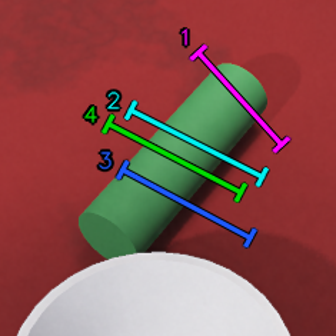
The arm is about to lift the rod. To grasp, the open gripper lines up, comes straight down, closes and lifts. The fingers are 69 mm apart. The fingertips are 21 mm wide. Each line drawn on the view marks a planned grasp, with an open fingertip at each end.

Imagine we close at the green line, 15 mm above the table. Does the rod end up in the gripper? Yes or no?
Yes
